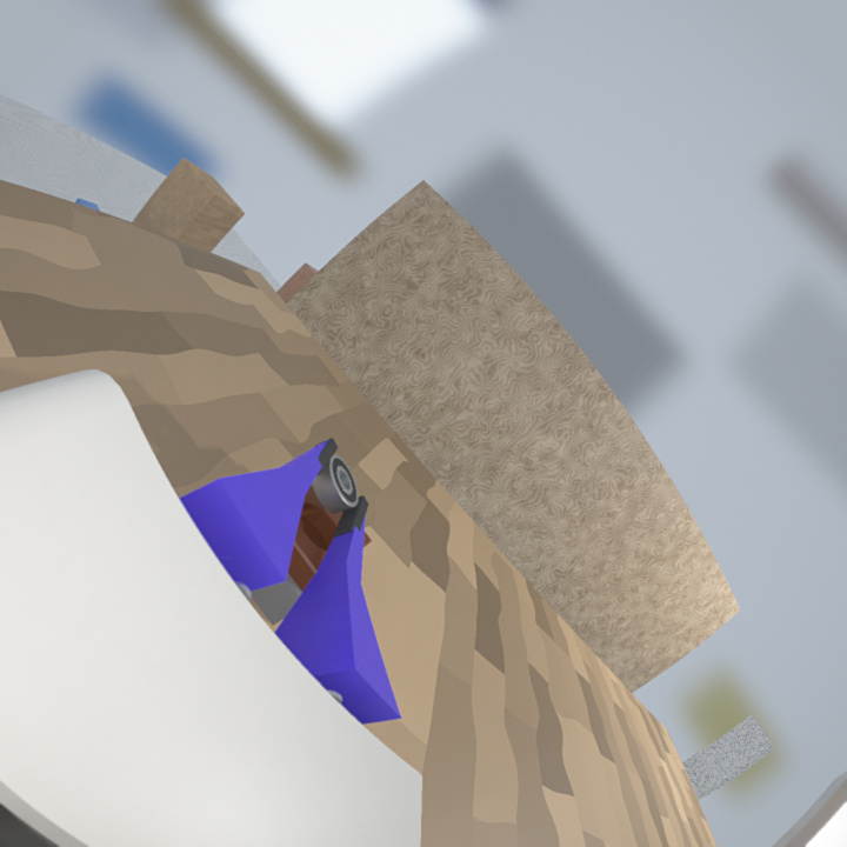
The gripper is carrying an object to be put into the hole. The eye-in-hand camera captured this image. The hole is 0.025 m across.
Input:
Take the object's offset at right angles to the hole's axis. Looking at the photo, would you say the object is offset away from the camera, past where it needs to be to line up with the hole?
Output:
Yes

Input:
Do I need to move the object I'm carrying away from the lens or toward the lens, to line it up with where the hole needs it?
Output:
I need to move it toward the lens.

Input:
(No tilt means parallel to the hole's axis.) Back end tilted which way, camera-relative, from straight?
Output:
Away from the camera.

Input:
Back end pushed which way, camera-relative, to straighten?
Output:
Toward the camera.

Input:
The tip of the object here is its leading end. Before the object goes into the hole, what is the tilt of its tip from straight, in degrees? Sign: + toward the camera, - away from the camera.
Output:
+3°

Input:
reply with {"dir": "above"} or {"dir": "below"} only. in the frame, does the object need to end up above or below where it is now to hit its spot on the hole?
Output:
{"dir": "below"}

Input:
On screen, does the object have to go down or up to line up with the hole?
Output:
Down

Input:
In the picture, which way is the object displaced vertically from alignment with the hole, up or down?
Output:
Up

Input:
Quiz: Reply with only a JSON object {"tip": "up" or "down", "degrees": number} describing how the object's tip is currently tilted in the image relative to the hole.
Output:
{"tip": "up", "degrees": 17}

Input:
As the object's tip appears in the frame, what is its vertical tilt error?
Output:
Tip tilted up

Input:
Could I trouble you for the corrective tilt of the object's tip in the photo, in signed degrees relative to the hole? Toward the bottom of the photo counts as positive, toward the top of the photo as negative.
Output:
+17°
